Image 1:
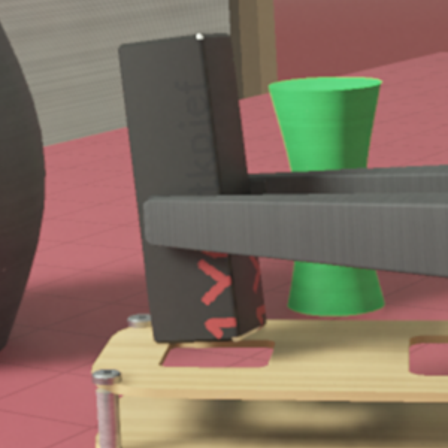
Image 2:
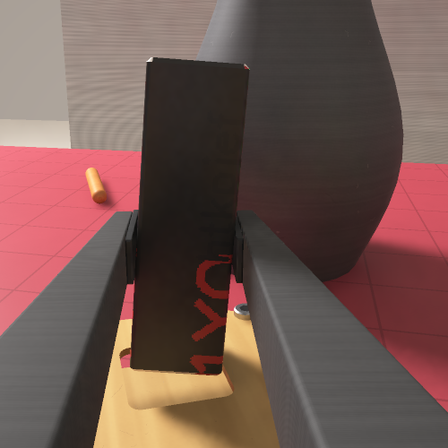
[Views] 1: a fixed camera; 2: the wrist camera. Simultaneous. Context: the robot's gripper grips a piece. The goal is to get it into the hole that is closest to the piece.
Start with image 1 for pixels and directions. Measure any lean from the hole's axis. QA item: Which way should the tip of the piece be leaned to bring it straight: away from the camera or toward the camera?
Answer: The tip should be leaned 6° away from the camera.

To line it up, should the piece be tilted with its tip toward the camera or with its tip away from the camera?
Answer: Tilt it 6° with its tip away from the camera.

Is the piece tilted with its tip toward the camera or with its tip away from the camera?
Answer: It's tilted 6° with its tip toward the camera.

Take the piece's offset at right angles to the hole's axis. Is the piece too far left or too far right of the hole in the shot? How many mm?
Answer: Left, 1.3 mm

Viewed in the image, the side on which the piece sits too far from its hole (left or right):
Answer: Left

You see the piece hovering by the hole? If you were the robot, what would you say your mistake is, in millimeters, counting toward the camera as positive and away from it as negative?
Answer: -1.1 mm

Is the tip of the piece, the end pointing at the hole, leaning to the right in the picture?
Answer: Yes

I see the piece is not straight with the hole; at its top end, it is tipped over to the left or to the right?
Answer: It is tipped to the left.

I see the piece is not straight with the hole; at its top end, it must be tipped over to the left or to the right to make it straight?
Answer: It must be tipped to the right.
